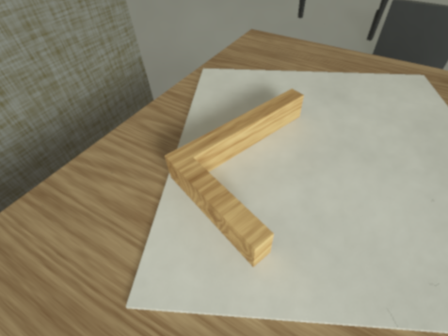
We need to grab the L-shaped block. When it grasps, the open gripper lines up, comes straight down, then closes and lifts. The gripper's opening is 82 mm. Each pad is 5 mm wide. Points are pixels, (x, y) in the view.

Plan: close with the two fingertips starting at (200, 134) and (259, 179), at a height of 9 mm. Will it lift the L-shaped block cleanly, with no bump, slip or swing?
Yes
